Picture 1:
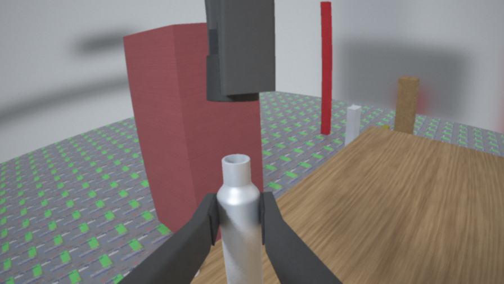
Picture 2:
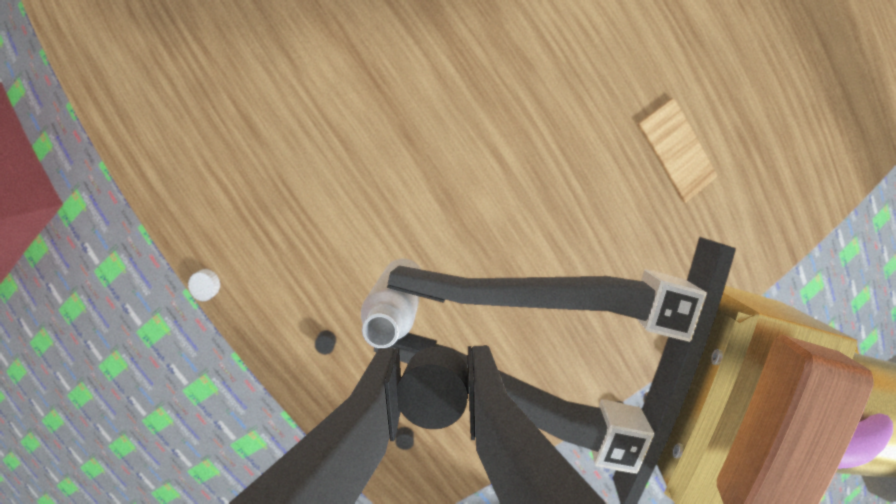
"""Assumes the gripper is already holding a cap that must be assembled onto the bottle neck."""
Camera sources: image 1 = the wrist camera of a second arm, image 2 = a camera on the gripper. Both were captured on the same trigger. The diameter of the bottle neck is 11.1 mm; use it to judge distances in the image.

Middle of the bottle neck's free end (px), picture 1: (235, 158)
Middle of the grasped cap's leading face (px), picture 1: (232, 99)
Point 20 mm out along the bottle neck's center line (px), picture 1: (232, 108)
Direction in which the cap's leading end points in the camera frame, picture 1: [-0.01, 0.97, 0.23]
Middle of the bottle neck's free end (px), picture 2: (380, 331)
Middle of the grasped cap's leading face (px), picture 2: (437, 376)
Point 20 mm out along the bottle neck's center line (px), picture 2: (368, 356)
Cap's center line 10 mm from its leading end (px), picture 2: (433, 392)
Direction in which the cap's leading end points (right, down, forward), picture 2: [0.07, -0.11, 0.99]
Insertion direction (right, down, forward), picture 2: [0.02, -0.18, 0.98]
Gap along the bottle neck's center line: 25.8 mm
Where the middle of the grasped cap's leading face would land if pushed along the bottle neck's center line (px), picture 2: (440, 340)
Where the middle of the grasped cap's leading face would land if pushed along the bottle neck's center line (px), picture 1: (237, 177)
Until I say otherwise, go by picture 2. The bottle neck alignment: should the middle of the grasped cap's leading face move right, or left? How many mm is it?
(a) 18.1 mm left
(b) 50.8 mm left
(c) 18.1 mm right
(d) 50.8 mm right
a
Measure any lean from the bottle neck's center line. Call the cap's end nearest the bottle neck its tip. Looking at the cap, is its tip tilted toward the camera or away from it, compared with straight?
away
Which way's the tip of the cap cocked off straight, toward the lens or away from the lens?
Away
